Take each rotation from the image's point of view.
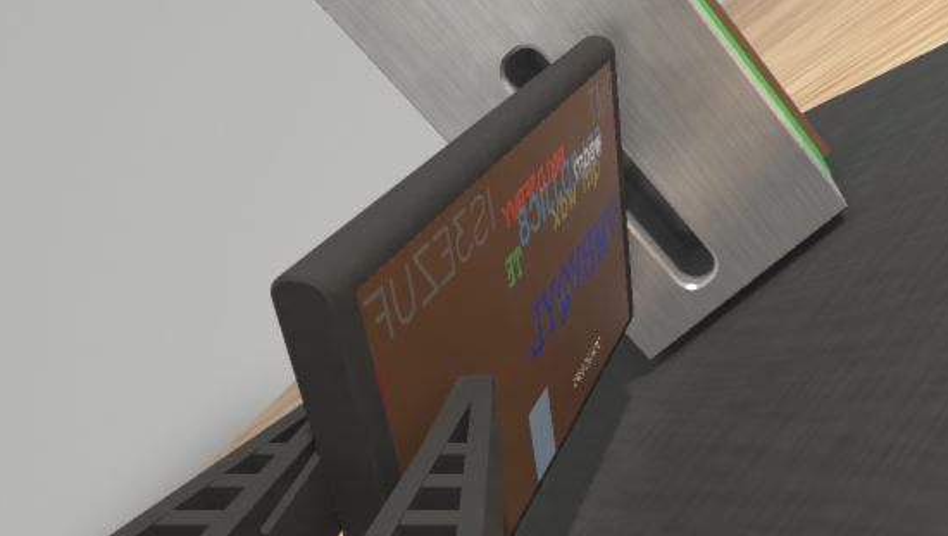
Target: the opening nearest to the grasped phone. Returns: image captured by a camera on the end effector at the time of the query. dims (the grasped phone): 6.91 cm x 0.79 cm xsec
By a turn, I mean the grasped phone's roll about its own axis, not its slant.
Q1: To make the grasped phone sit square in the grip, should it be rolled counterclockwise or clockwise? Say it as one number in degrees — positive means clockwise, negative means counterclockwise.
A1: 1
